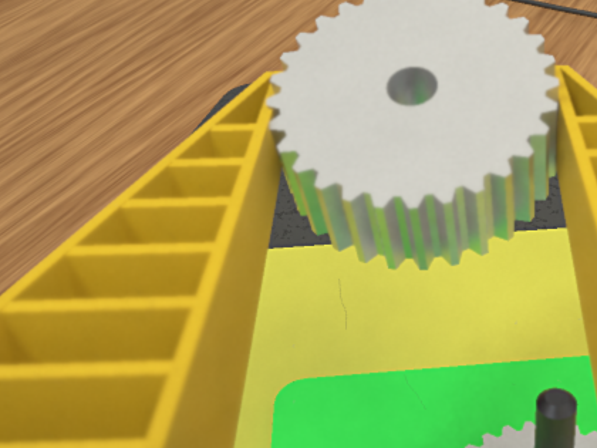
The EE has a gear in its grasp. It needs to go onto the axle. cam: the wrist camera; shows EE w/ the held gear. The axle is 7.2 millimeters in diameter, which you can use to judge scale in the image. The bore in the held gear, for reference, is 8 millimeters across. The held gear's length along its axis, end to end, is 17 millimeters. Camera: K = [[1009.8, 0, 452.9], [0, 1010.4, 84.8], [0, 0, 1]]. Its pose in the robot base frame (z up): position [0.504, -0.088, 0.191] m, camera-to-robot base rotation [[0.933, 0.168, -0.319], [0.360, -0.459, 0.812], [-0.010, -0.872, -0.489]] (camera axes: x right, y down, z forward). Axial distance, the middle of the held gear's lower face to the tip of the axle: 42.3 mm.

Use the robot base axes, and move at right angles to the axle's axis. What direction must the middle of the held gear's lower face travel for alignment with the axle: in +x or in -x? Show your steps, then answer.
Move right ≈ 23.3 mm, along [0.95, 0.32, 0.00]
Move away from the camera ≈ -12.4 mm, along [-0.32, 0.95, 0.00]
x: 23.3 × 0.95 + -12.4 × -0.32 = 26.1 mm
Answer: +x
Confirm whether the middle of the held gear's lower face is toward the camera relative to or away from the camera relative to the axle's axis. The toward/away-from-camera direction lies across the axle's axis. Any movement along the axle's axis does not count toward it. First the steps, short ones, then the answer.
Leading end at (422, 152), axle at (557, 397)
Gap along the axis ≈ 42.3 mm
Pushed straight on, it lands at (427, 343)
Its miss has a component of 50.7 px away from the camera
Scale that way ≈ 4.08 px/mm
Offset = 50.7 / 4.08 = 12.4 mm
Answer: Away
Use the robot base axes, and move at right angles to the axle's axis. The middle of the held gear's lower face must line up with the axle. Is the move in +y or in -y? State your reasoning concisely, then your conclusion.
Move right ≈ 23.3 mm, along [0.95, 0.32, 0.00]
Move away from the camera ≈ -12.4 mm, along [-0.32, 0.95, 0.00]
y: 23.3 × 0.32 + -12.4 × 0.95 = -4.3 mm
Answer: -y
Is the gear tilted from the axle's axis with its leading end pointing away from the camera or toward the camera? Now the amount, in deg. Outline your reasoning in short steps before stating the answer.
If it were straight, the gear would be seen about 57° from end-on
It's seen about 37° from end-on
Its top leans 57 - 37 = 20° toward the camera, so its leading end points away from the camera
Answer: Away, 20°
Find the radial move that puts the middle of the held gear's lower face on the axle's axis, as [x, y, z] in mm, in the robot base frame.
[26.1, -4.2, 0.0]
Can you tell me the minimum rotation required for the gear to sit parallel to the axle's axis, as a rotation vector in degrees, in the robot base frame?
[-20, -4, 0]
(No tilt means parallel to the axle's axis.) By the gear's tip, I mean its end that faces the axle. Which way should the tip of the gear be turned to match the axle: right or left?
Left
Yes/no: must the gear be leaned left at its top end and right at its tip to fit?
no
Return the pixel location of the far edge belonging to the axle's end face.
(556, 388)
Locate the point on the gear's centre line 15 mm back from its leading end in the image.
(413, 93)
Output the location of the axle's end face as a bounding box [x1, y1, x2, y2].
[544, 388, 569, 406]
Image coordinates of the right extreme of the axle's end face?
(569, 397)
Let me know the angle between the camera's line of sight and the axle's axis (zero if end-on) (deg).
44°
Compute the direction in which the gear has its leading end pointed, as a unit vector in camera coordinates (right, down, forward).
[0.07, 0.65, 0.75]
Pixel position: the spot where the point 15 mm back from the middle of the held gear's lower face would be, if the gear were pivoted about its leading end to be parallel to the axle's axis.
(419, 72)
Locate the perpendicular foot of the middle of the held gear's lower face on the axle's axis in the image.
(568, 198)
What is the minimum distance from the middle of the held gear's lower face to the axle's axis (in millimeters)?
26.4 mm
